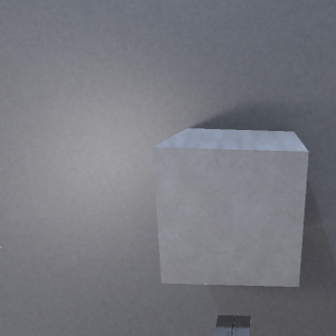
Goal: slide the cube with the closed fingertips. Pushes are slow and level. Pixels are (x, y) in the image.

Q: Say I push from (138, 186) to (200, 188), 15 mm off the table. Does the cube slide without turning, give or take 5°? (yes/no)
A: yes
